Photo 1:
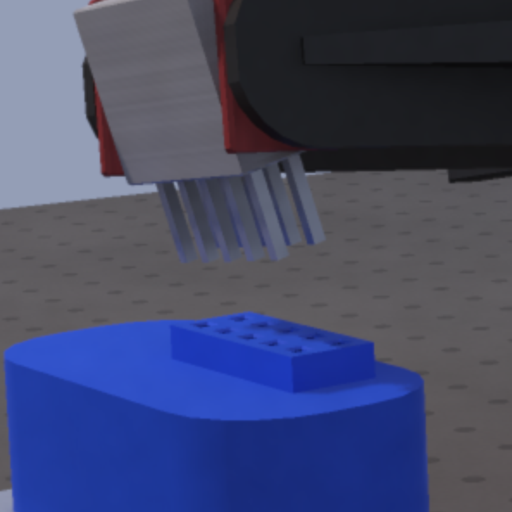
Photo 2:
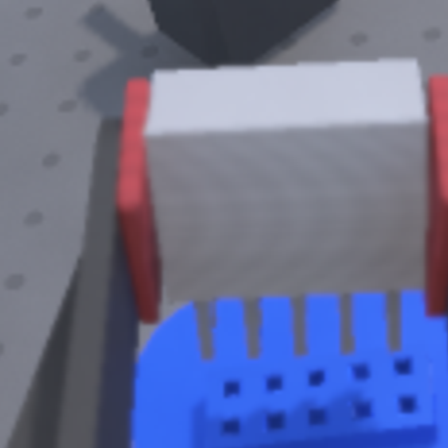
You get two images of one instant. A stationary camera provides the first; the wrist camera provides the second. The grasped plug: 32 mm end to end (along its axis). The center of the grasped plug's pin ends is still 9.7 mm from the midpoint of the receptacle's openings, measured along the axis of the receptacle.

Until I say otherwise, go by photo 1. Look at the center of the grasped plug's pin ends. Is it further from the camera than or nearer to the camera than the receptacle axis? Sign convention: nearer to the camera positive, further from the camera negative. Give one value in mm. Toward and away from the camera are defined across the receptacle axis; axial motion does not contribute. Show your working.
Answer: Photo 1: leading end at (251, 251), receptacle at (269, 333)
Photo 2: leading end at (300, 335), receptacle at (317, 395)
Let g be the gap along the axis, d the offset away from photo 1's camera, and s the offset to the right in photo 1
s ≈ -1.5 mm
In photo 1 it looks 9.3 mm out along the axis: 0.98 g + 0.19 d = 9.3
In photo 2 it looks 0.3 mm across the axis (right is positive): 0.71 d - 0.7 s = 0.3
Solving: g = 9.7 mm, d = -1.1 mm
Answer: 1.1

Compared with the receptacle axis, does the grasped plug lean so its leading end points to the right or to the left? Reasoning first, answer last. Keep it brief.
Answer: Leading end at (251, 251)
20 mm back along its center line: (198, 83)
If it were straight, that would be at (242, 76)
The difference has a component of 44.8 px to the left
At about 8.89 px/mm, that's 44.8 / 8.89 = 5.0 mm
Its top leans asin(5.0 / 20) = 14° that way, so its leading end points to the right
Answer: Right

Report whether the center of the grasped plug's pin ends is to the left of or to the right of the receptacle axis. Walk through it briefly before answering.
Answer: Leading end at (251, 251), receptacle at (269, 333)
Gap along the axis ≈ 9.7 mm
Pushed straight in, it lands at (255, 335)
Its miss has a component of 13.6 px to the left
Scale that way ≈ 8.77 px/mm
Offset = 13.6 / 8.77 = 1.6 mm
Answer: Left

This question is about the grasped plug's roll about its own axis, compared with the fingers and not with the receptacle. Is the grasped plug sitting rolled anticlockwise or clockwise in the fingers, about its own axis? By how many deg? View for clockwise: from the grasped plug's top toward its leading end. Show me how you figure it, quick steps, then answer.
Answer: Across its leading end, its midline runs from (227, 261) to (274, 242)
Square in the fingers, that would run from (228, 261) to (274, 242)
So it's rolled about 0°
Answer: 0°

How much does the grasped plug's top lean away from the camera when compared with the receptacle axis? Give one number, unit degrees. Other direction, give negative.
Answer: 0

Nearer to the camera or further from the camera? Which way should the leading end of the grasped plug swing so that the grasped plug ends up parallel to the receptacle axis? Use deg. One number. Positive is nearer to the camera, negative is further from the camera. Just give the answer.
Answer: 0
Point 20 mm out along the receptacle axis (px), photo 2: (284, 294)
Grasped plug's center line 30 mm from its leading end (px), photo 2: (285, 107)
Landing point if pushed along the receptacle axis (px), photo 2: (315, 382)
